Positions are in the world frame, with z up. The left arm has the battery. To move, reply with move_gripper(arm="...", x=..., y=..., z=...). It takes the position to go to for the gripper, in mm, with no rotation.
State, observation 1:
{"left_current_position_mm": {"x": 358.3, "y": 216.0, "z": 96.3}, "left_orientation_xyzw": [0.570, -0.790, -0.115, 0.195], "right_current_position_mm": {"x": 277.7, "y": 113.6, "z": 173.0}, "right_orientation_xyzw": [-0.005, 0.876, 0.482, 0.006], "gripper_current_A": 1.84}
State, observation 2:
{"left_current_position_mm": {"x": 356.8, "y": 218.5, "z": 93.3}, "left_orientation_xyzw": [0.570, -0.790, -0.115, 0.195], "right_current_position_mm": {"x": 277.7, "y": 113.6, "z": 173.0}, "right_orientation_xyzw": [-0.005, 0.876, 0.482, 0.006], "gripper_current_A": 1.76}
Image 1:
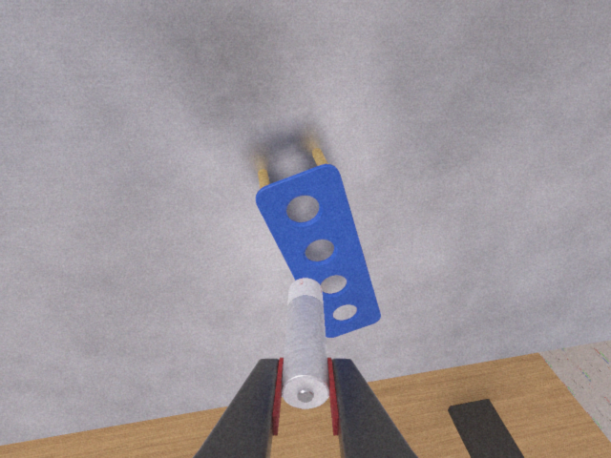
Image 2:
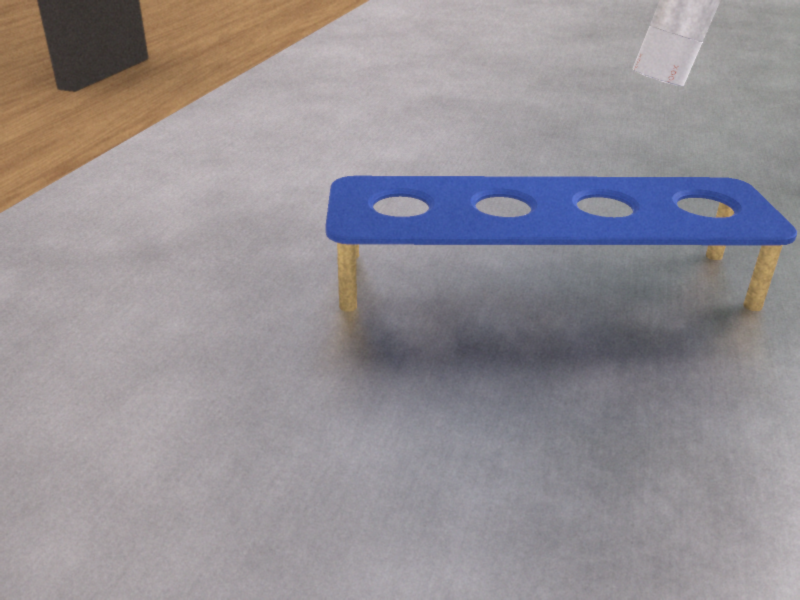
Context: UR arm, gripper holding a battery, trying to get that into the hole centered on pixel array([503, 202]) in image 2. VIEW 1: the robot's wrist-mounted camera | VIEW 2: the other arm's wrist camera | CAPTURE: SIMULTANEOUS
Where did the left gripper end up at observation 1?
{"x": 358.3, "y": 216.0, "z": 96.3}

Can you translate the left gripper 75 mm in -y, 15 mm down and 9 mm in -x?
move_gripper(arm="left", x=347.8, y=143.5, z=78.3)

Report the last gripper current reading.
1.76 A

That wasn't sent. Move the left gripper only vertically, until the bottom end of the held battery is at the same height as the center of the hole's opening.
move_gripper(arm="left", x=356.8, y=218.5, z=61.3)
